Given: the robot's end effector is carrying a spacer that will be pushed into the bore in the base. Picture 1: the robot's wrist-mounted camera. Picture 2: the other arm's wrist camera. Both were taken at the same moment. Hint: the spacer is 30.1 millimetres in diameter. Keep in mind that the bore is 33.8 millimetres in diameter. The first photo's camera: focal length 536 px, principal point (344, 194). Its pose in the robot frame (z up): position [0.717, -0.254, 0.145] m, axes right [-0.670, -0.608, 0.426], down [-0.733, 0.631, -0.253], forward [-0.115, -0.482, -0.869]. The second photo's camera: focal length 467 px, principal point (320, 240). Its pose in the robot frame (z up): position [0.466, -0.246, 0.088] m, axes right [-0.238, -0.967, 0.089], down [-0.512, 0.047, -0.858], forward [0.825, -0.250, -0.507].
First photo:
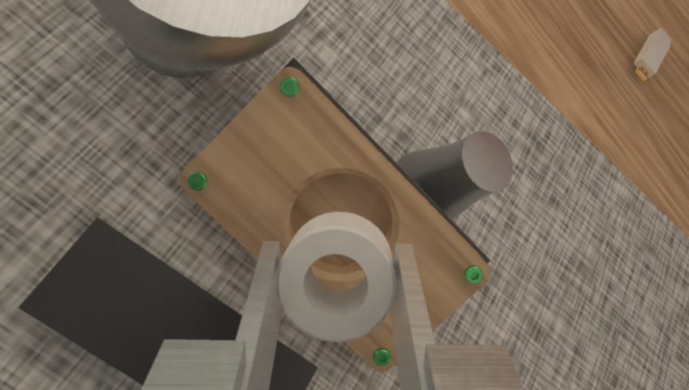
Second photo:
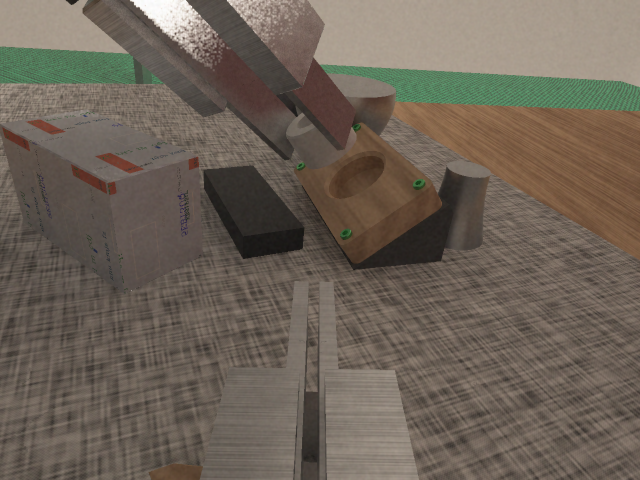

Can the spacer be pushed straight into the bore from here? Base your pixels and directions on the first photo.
Not yet. Swing the spacer's back end 3° right and 3° away from the camera, pivoting on its leading end. Move the spacer 5.5 mm towards the camera. Then slide it straight in.
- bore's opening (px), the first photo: (340, 225)
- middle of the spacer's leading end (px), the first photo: (339, 263)
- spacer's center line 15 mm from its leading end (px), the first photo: (336, 279)
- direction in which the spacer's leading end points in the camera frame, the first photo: [0.04, -0.14, 0.99]
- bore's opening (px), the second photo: (354, 174)
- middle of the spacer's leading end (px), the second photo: (330, 149)
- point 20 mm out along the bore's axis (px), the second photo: (337, 146)
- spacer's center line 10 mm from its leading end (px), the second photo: (320, 134)
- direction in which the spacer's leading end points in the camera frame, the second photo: [0.51, 0.68, 0.52]
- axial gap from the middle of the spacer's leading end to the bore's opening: 22.2 mm
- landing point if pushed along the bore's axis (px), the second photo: (350, 181)
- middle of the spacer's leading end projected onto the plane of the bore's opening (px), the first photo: (339, 242)
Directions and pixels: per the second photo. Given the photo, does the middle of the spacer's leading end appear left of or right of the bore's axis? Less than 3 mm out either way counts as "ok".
left
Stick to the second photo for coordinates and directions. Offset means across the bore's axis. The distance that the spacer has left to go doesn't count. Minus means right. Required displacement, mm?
-3.8 mm
